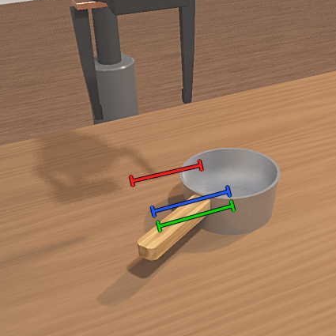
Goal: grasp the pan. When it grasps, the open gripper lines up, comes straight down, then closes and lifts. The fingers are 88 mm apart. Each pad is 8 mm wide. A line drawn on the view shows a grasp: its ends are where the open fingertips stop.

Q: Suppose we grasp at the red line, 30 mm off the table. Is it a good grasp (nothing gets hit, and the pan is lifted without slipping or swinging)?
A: No
